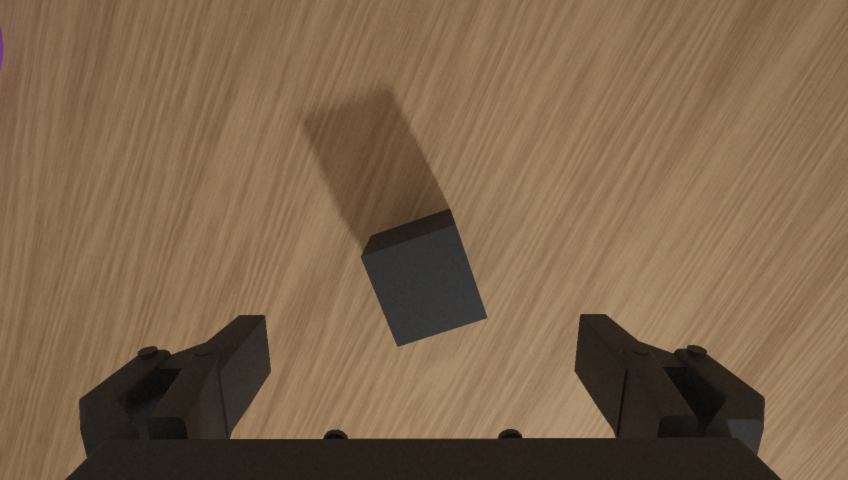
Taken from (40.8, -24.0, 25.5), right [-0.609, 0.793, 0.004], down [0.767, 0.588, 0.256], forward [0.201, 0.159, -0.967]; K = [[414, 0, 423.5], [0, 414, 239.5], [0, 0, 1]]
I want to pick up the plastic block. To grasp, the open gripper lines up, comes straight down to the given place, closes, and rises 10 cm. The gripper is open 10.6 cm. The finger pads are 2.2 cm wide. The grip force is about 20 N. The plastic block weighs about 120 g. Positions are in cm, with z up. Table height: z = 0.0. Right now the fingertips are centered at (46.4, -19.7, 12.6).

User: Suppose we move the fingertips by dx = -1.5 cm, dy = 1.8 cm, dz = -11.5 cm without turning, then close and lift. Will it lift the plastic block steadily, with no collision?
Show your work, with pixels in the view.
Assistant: Open fingertips: (375, 248) and (548, 248)
Their height above the table: 1.1 cm
Way in: a finger hits the plastic block at (368, 276).
Answer: No.

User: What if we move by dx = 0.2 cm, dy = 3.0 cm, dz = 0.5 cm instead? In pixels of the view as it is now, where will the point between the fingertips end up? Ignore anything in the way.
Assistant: (488, 405)

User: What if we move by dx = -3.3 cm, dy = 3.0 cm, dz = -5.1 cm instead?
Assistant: (517, 272)

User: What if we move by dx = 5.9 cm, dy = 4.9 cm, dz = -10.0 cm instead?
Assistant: (426, 375)

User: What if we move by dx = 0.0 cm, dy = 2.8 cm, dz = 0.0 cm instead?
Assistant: (484, 386)

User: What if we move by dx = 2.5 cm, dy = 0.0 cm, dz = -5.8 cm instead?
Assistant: (391, 322)

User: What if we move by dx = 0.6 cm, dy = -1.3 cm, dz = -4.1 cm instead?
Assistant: (391, 289)
